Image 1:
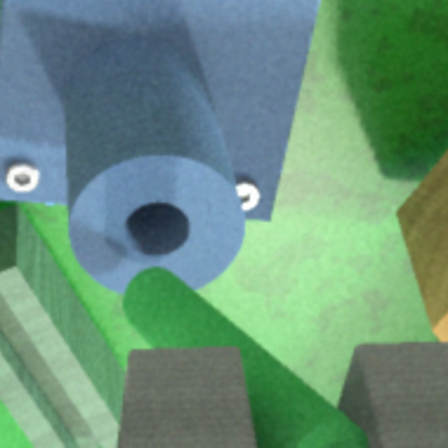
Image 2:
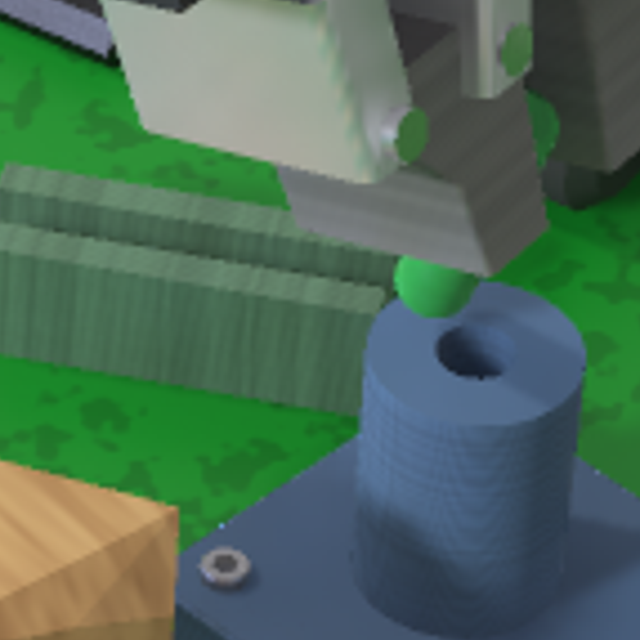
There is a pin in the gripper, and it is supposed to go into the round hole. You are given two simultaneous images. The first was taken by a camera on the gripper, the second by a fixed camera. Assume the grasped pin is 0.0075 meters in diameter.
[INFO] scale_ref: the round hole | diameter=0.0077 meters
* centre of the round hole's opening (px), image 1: (157, 229)
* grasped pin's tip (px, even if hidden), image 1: (150, 297)
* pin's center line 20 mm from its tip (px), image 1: (230, 372)
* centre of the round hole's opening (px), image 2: (476, 351)
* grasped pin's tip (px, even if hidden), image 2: (431, 285)
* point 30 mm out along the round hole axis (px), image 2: (500, 97)
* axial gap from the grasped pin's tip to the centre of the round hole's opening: 4 mm
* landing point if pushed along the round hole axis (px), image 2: (429, 317)
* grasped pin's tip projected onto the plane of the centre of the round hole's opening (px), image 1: (146, 272)
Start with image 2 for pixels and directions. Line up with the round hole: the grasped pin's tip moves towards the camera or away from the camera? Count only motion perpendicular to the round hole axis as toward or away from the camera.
towards
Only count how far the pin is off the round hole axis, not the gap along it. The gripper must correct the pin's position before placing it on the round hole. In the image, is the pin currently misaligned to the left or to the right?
To the left
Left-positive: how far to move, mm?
-5 mm
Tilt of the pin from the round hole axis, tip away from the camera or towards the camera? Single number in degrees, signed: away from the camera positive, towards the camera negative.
27
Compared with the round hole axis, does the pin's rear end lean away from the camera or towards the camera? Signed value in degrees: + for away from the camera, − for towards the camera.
-27
